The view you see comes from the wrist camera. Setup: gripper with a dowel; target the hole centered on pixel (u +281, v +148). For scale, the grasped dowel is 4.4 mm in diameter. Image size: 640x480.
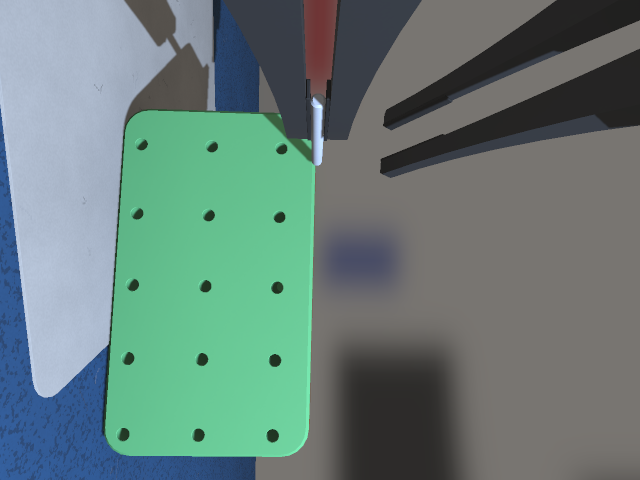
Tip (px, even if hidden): [316, 161]
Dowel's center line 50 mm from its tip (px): [317, 118]
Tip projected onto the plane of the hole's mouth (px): [316, 162]
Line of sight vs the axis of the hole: 17 degrees
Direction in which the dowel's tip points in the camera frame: [-0.04, 0.10, 0.99]
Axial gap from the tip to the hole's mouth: 0.21 cm
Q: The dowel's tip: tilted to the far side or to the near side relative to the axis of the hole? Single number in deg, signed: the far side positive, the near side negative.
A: 0
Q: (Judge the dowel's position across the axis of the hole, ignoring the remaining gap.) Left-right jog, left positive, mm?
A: 14.5 mm
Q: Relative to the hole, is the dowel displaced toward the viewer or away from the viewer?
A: Toward the viewer
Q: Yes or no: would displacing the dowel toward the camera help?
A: No
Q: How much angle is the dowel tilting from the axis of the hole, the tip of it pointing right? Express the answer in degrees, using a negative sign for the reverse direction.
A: 0
